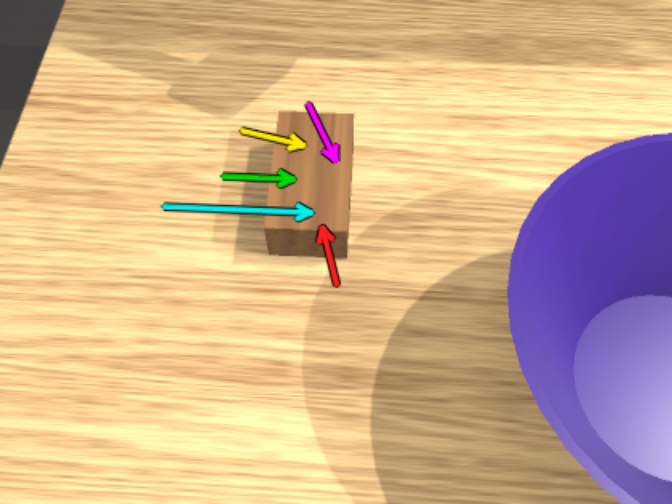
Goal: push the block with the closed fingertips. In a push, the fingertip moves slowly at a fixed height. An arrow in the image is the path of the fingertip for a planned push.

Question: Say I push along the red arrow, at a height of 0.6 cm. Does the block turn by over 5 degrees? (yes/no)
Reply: no
